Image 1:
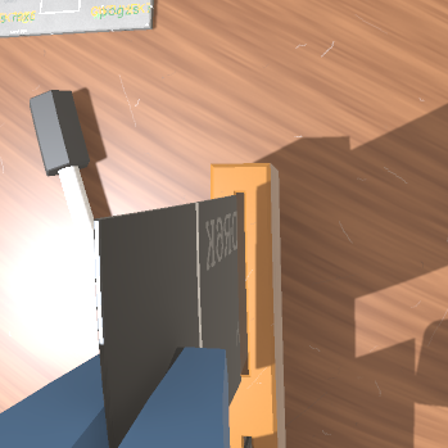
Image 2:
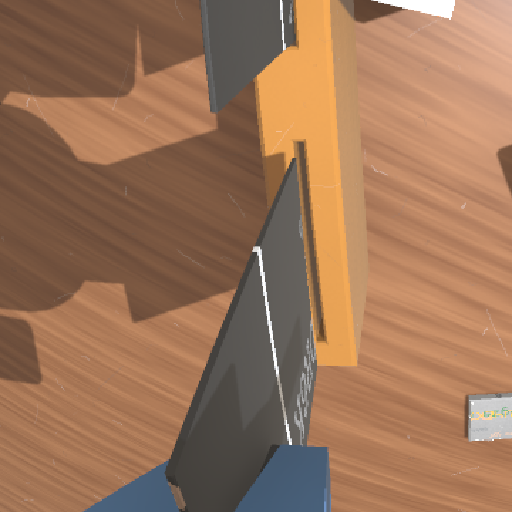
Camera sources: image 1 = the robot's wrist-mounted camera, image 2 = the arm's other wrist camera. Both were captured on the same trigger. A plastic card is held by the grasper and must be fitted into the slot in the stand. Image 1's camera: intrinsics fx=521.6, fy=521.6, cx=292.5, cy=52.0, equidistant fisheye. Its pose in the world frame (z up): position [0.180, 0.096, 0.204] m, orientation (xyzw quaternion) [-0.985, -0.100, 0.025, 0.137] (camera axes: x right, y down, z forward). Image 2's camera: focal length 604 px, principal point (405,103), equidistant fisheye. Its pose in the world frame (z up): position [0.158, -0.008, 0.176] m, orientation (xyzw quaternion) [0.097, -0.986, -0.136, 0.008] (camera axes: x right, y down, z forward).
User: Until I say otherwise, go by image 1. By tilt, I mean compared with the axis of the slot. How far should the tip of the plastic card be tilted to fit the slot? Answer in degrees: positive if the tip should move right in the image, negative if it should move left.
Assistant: -3°
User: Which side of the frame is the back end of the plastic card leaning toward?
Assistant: Left
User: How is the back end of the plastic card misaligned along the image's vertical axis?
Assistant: Tilted down
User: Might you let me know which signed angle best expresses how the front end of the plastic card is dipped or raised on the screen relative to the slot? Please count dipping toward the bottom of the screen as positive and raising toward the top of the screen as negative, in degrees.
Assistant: -3°
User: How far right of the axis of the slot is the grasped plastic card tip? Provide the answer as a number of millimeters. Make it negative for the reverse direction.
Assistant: -0.3
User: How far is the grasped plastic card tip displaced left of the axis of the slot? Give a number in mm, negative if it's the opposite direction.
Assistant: 0.3
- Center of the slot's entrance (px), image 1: (241,286)
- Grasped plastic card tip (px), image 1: (236,291)
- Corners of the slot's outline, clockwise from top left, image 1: (235,192), (243,192), (248,375), (240,375)
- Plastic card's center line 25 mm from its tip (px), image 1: (217,314)
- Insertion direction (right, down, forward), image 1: [0.02, 0.27, 0.96]
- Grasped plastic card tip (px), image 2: (304,271)
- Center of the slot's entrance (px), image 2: (309,252)
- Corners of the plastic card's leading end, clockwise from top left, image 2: (292,164), (297,163), (317,360), (313,360)
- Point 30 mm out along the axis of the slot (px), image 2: (286,327)
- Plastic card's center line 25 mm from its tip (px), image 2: (290,334)
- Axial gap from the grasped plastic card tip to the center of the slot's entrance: 8.6 mm
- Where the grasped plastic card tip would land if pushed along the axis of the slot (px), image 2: (310,252)
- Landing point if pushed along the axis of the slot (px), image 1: (240,286)
